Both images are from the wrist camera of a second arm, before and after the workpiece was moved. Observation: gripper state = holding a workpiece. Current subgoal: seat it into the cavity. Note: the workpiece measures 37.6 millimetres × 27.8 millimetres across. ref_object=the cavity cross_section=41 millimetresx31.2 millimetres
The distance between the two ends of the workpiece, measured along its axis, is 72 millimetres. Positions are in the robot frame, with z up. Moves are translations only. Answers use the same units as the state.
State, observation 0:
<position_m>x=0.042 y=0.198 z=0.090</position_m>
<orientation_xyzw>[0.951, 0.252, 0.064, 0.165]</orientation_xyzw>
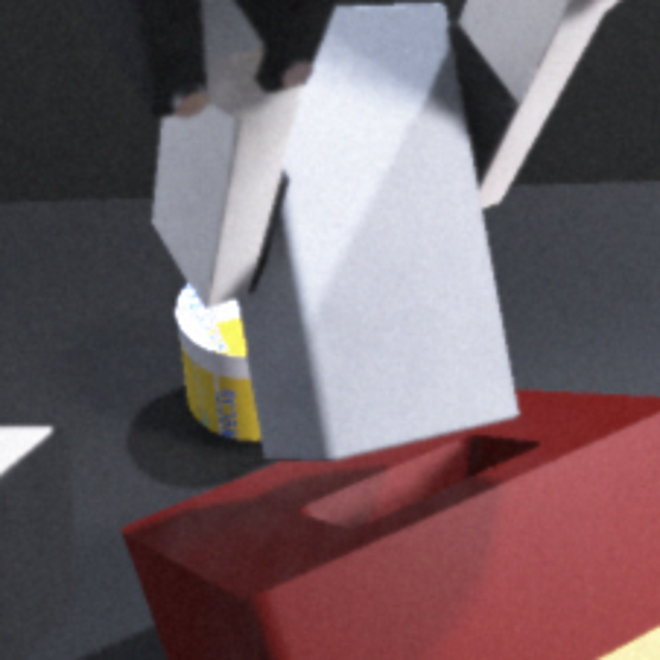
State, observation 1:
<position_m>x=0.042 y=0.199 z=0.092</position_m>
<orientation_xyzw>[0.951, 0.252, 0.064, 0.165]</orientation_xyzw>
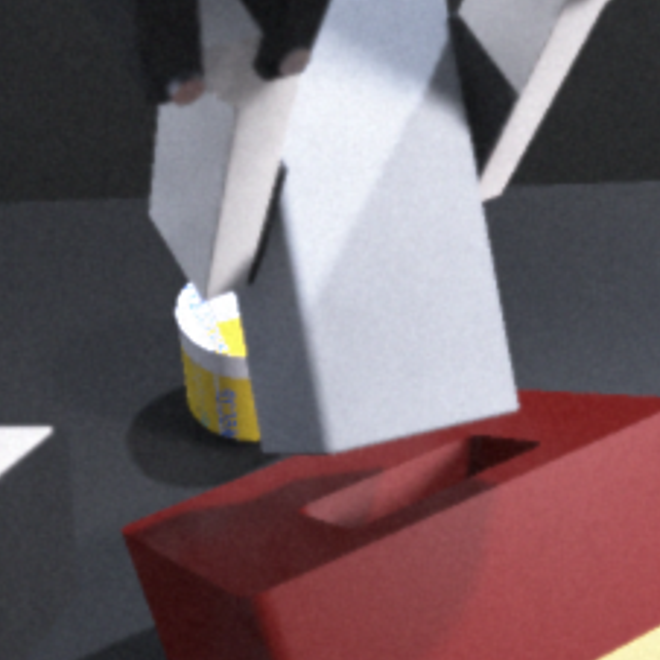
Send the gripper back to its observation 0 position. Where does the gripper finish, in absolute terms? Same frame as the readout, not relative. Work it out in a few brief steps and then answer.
Now at x=0.042 y=0.199 z=0.092
Move by x=0.000 y=-0.001 z=-0.002
x: 0.042 + 0.000 = 0.042
y: 0.199 - 0.001 = 0.198
z: 0.092 - 0.002 = 0.090
So: x=0.042 y=0.198 z=0.090
